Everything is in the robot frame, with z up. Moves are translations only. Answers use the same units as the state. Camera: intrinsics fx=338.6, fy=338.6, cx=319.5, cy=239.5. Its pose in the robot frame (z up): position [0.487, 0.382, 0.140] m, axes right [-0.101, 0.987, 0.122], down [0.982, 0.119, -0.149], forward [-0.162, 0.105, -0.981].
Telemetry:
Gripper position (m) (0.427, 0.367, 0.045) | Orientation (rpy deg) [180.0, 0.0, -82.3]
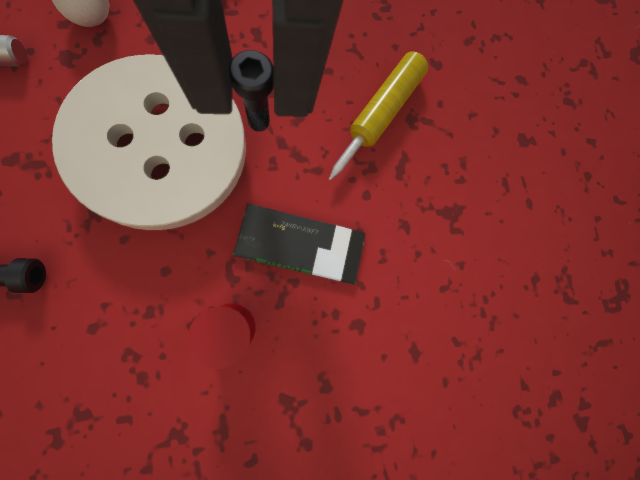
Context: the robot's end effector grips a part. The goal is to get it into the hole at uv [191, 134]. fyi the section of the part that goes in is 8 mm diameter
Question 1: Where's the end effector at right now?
(0.427, 0.367, 0.045)
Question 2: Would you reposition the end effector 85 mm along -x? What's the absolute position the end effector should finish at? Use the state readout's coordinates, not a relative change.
(0.342, 0.367, 0.045)
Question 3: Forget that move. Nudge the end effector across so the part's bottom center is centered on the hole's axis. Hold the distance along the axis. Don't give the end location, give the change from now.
(0.006, -0.024, 0.000)
